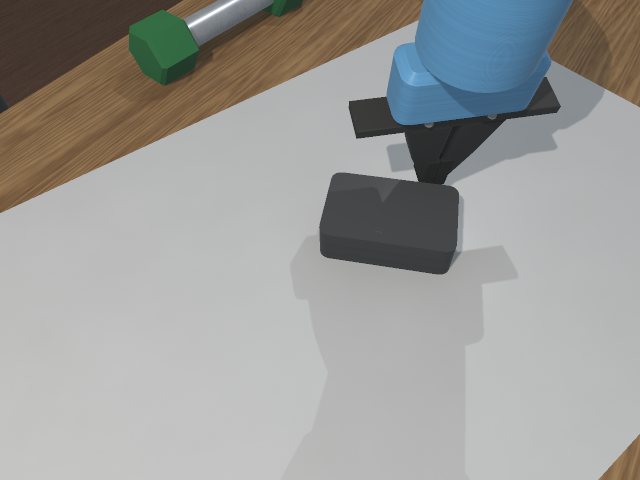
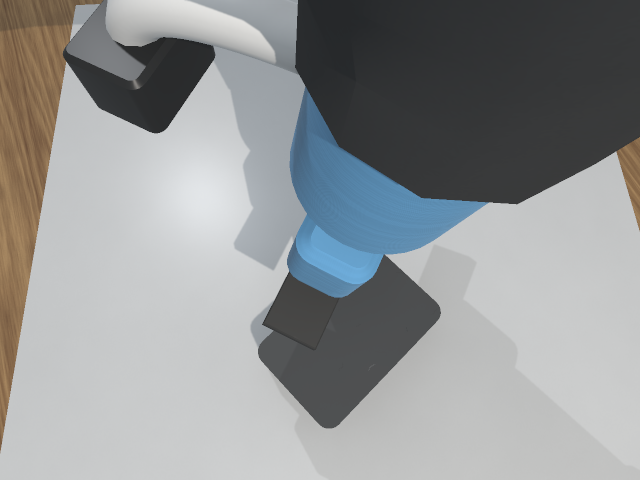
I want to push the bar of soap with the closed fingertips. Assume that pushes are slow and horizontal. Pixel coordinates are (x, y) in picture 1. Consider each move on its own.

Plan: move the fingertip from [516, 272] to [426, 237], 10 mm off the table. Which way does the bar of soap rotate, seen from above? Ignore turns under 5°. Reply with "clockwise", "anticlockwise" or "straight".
straight

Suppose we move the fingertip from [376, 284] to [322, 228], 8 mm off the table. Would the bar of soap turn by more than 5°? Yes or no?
Yes

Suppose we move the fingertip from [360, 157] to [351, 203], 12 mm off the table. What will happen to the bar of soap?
It slides, and turns counterclockwise by about 25° (seen from above).

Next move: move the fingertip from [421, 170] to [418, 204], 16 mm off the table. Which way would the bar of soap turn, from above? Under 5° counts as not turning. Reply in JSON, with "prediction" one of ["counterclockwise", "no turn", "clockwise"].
{"prediction": "clockwise"}

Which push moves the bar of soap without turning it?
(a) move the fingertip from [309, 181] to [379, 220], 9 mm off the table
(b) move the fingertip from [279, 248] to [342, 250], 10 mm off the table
(a)

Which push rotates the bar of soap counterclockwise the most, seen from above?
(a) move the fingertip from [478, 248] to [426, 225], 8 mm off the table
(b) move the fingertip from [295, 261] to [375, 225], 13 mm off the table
(a)

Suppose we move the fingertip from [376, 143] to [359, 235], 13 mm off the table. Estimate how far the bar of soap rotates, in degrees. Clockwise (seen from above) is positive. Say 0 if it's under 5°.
-49

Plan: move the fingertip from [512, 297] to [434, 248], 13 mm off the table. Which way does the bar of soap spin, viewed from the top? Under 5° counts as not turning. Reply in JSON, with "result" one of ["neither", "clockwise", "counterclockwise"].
{"result": "neither"}

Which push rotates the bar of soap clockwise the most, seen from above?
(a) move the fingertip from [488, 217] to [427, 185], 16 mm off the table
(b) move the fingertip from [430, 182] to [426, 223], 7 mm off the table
(b)
